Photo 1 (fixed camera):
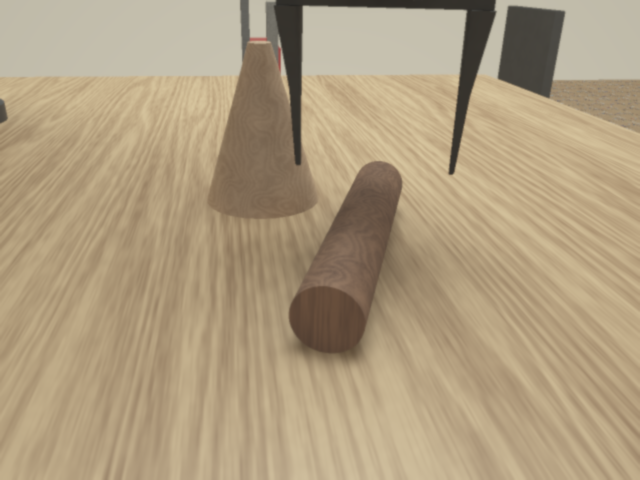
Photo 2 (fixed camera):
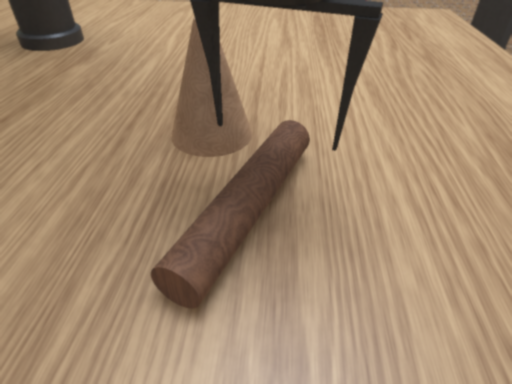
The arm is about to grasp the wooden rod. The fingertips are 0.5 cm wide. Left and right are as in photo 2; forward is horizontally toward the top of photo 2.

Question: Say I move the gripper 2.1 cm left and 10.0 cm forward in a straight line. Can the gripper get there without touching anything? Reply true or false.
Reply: false
